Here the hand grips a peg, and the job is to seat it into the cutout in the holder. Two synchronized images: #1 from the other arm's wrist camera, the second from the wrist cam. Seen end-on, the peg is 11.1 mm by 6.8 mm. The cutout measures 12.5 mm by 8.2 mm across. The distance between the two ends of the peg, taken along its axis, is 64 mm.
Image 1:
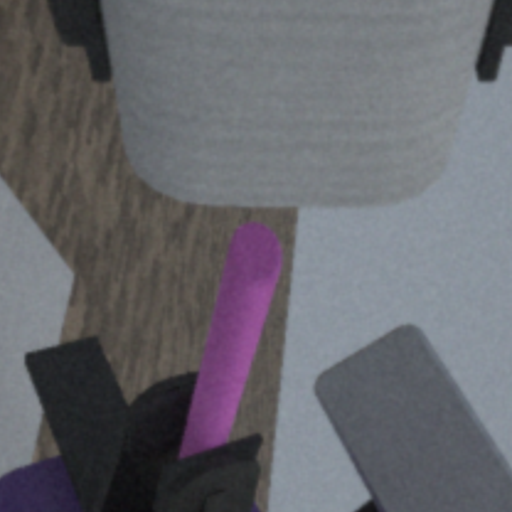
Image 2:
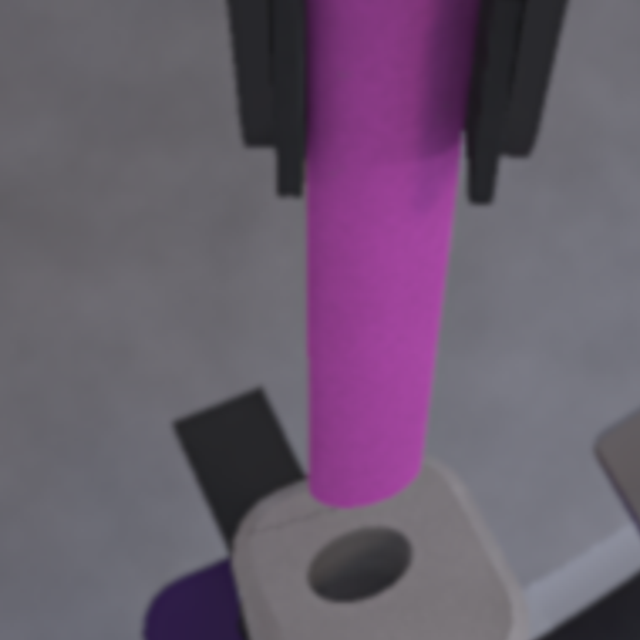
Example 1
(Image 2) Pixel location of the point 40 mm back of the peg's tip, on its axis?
[387, 120]
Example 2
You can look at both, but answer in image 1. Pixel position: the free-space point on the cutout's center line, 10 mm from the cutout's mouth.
[258, 171]
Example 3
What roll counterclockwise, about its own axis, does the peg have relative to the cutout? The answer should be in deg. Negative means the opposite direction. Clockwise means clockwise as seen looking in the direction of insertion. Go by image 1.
0
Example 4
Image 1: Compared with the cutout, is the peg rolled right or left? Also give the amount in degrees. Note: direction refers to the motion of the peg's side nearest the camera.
0 deg
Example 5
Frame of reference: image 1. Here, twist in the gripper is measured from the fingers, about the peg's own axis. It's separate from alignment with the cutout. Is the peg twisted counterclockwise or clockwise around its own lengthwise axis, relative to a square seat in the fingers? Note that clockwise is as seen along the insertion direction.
counterclockwise
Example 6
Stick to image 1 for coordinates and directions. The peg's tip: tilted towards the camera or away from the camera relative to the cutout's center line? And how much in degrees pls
away, 6 deg
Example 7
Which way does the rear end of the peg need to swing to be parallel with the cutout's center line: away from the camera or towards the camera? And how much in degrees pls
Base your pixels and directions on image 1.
away, 6 deg
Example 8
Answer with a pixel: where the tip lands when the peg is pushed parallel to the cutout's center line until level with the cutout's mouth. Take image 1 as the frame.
[259, 103]
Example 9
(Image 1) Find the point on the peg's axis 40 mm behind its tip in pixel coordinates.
[209, 421]
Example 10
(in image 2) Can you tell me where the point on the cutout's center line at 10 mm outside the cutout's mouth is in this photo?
[362, 532]
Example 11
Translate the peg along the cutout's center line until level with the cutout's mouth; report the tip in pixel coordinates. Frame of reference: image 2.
[360, 564]
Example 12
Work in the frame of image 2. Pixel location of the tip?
[365, 477]
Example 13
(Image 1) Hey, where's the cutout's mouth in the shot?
[259, 103]
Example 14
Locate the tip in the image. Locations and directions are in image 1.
[256, 250]
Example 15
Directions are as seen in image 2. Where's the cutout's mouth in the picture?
[360, 564]
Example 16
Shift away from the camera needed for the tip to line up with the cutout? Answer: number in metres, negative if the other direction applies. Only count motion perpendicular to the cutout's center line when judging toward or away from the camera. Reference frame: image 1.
0.0000
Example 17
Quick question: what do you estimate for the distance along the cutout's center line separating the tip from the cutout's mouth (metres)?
0.0242 m
